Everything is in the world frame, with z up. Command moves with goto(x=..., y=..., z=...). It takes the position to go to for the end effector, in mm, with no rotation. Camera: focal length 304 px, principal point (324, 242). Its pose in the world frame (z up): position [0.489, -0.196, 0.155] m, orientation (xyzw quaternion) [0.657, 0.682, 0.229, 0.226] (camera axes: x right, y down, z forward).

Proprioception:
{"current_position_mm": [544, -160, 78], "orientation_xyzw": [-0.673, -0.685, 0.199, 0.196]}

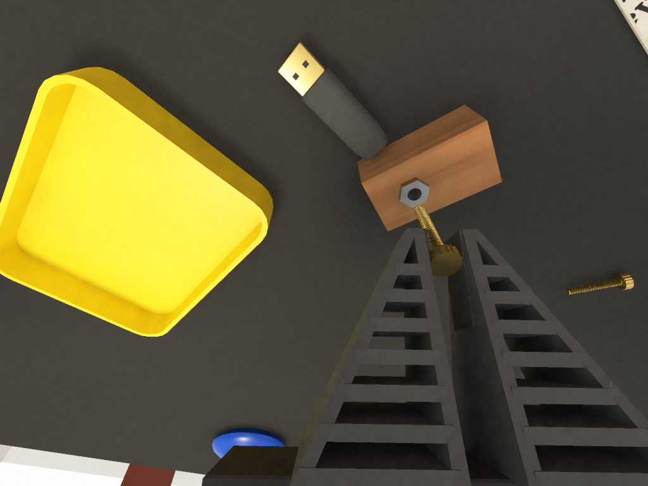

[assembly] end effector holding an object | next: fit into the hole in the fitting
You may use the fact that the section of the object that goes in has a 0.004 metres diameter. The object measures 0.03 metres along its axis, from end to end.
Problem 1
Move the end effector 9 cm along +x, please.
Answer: goto(x=634, y=-160, z=78)
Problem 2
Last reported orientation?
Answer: [-0.673, -0.685, 0.199, 0.196]
